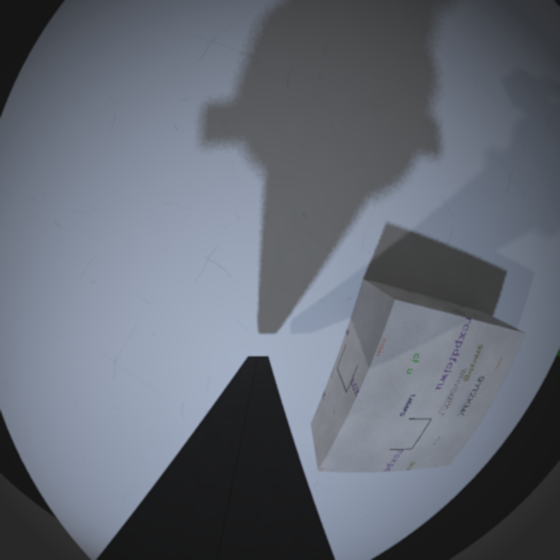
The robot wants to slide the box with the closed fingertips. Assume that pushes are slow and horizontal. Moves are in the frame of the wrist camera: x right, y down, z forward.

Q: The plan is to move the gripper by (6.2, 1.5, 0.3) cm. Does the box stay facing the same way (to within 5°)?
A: Yes.
